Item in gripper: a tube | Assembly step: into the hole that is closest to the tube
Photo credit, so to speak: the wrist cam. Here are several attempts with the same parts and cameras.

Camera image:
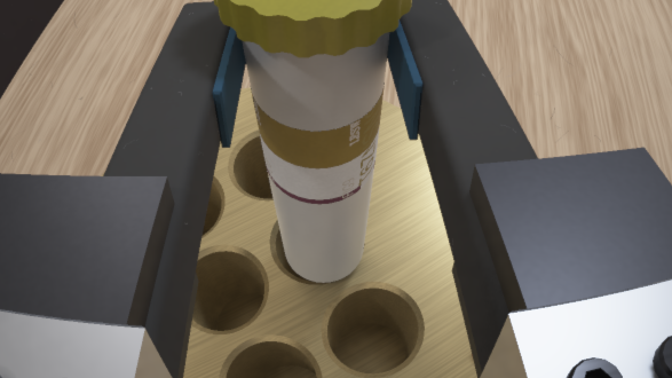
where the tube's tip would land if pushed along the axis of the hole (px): (324, 248)

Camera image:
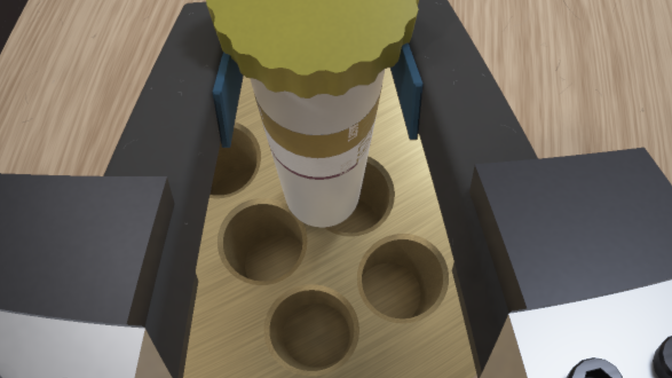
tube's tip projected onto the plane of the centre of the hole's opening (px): (322, 196)
